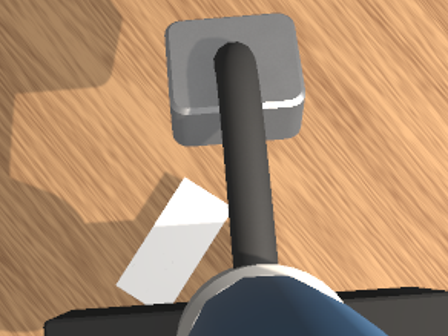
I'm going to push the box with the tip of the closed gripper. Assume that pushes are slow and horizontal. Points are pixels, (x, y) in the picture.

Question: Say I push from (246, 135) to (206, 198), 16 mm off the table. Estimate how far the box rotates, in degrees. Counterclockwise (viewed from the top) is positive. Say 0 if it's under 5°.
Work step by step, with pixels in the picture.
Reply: In the picture, it goes mostly down.
The center of mass is at (175, 246).
The push's line passes through the center of mass.
Pushing down, through the center of mass, slides it with almost no turn.
Answer: 0
